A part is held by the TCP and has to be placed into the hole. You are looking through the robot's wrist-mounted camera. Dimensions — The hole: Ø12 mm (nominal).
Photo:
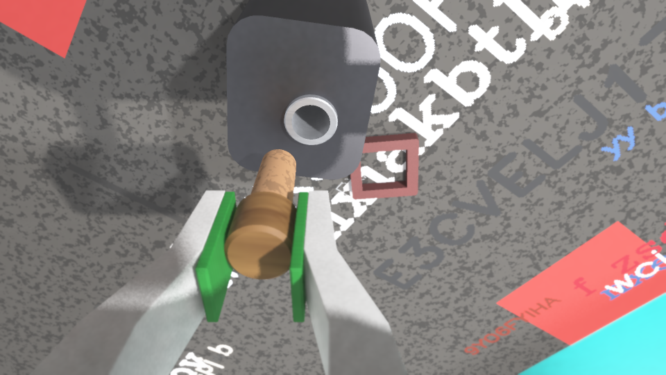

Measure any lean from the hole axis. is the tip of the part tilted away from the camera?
yes
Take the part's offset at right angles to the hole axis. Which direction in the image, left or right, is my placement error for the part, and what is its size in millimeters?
Left, 8.0 mm
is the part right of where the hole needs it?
no
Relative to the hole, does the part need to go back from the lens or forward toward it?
Forward toward the lens, 10.5 mm.
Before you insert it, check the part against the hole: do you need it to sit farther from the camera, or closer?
Closer
